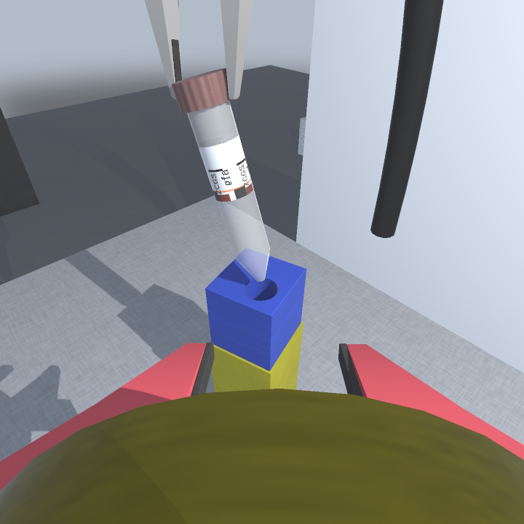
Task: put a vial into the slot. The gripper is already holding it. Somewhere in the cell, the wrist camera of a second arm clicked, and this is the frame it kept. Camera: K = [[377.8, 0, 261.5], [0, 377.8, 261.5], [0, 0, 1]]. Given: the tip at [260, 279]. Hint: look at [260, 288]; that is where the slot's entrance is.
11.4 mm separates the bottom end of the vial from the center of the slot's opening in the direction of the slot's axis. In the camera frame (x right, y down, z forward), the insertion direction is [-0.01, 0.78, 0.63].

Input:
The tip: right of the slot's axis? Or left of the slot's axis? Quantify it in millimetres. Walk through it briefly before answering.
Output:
Tip at [260, 279], slot at [260, 288]
Gap along the axis ≈ 11.4 mm
Pushed straight in, it lands at [260, 291]
Its miss has a component of 0.1 px left
Scale that way ≈ 1.4 px/mm
Offset = 0.1 / 1.4 = 0.1 mm
=> Left, 0.1 mm

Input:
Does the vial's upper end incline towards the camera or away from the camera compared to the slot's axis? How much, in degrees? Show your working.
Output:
If it were straight, the vial would be seen about 49° from end-on
It's seen about 57° from end-on
Its upper end leans 57 - 49 = 8° away from the camera, so its tip points towards the camera
=> Away, 8°

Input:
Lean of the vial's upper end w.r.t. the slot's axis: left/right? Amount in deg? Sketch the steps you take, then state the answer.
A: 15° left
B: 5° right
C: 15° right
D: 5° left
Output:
Tip at [260, 279]
50 mm back along its center line: [241, 214]
If it were straight, that would be at [261, 217]
The difference has a component of 20.4 px left
At about 1.61 px/mm, that's 20.4 / 1.61 = 12.7 mm
Its upper end leans asin(12.7 / 50) = 15° that way, so its tip points right
=> A
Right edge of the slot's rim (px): [277, 288]
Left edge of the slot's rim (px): [243, 288]
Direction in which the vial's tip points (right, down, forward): [0.24, 0.83, 0.50]
